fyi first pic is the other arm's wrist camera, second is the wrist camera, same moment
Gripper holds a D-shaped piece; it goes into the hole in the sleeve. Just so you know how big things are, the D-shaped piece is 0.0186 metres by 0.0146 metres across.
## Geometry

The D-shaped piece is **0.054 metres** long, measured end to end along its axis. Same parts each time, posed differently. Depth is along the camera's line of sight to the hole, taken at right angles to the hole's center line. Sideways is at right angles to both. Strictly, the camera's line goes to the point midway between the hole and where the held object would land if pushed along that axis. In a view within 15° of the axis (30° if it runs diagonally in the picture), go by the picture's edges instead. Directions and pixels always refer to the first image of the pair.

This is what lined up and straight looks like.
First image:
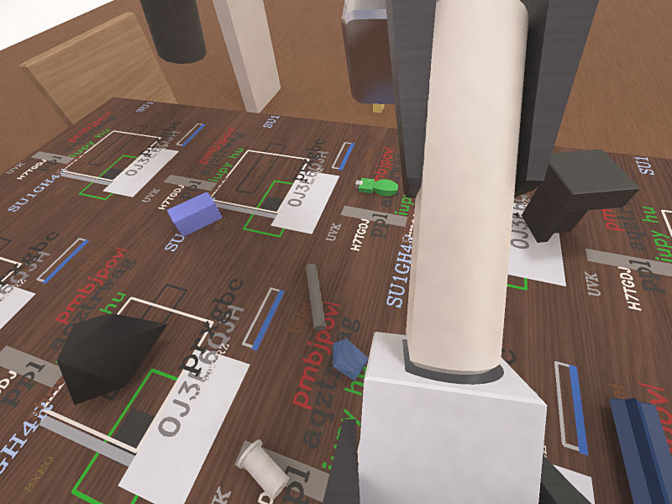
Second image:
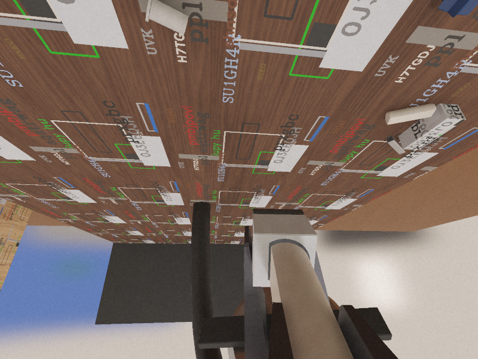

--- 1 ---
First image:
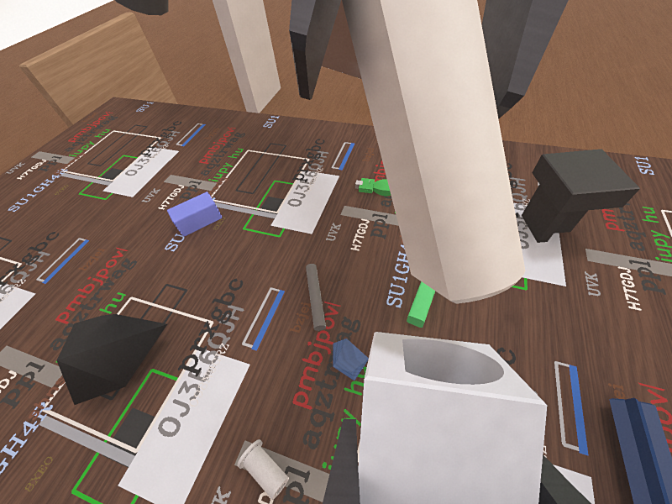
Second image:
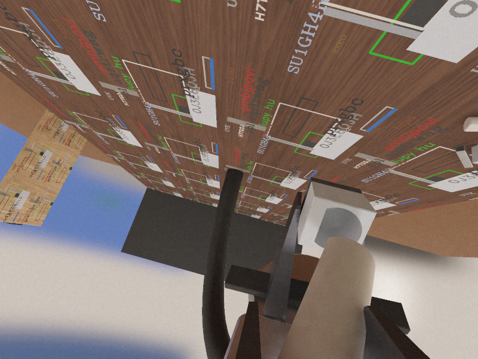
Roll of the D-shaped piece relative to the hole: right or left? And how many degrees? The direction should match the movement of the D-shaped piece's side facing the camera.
right, 16 degrees
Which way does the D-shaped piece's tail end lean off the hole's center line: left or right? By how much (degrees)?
left, 15 degrees
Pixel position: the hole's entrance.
(438, 357)
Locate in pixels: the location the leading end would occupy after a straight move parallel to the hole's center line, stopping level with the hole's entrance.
(453, 364)
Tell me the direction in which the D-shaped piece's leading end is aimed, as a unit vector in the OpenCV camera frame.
[0.28, 0.94, 0.19]

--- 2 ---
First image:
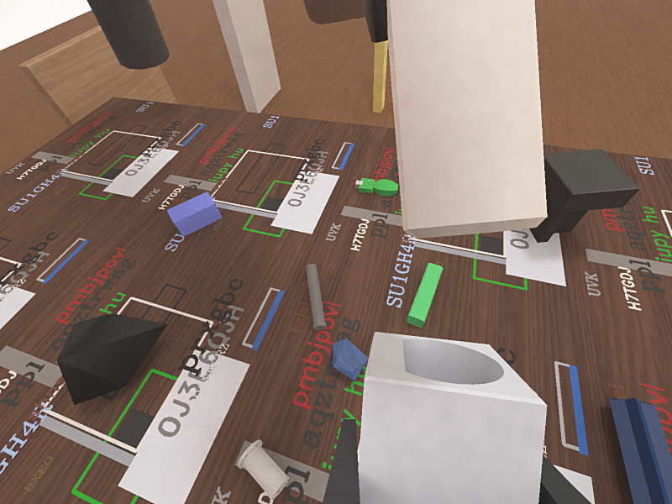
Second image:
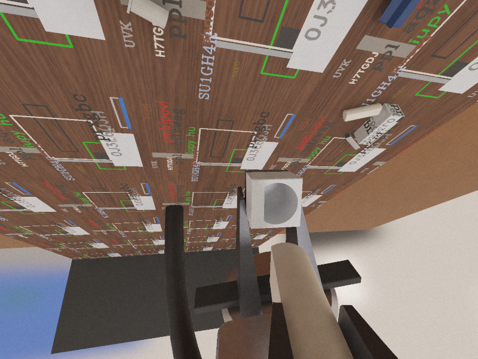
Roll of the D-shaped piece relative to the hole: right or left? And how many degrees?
0 degrees
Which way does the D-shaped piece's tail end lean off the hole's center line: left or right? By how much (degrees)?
left, 8 degrees
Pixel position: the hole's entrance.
(438, 357)
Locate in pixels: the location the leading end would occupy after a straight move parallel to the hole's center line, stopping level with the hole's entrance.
(439, 405)
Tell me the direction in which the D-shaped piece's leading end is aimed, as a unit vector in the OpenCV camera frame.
[0.09, 0.99, 0.05]

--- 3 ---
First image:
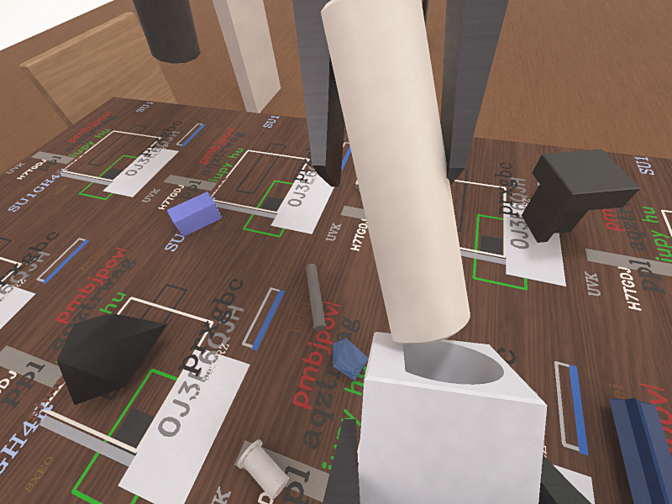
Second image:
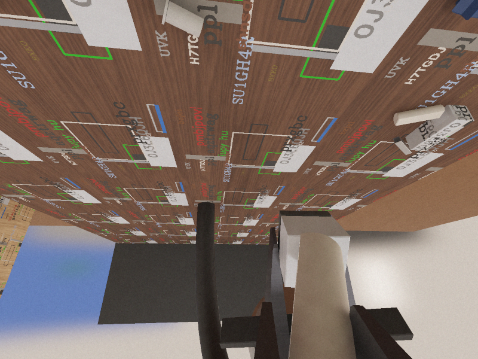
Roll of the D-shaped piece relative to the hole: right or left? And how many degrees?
0 degrees
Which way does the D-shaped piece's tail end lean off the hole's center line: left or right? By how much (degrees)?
left, 13 degrees
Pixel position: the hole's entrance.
(438, 357)
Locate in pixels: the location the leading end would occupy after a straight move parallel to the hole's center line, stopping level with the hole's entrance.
(418, 341)
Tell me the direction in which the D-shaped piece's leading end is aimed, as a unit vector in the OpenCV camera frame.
[0.23, 0.95, 0.21]

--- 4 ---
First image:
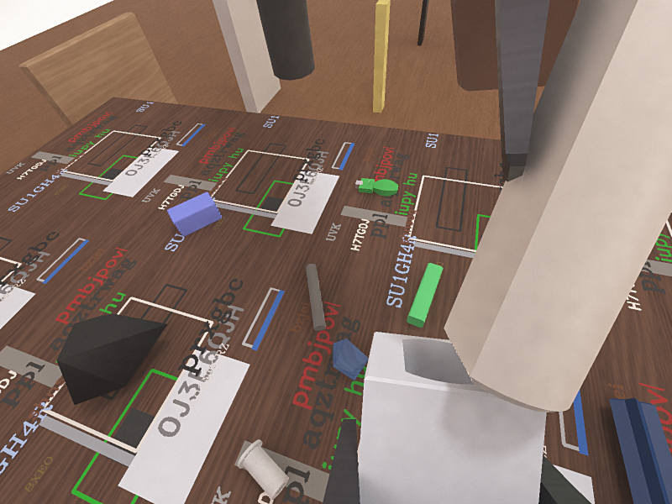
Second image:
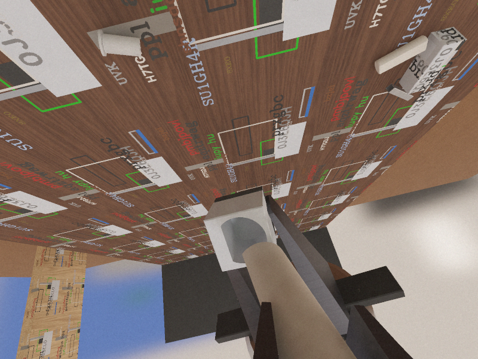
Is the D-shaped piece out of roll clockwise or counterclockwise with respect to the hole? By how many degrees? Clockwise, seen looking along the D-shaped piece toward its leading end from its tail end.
counterclockwise, 3 degrees
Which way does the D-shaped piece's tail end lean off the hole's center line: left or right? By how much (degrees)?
right, 17 degrees
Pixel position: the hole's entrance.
(438, 357)
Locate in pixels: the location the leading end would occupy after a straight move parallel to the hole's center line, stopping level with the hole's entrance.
(487, 386)
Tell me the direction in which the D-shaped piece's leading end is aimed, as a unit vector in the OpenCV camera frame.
[-0.32, 0.93, 0.17]
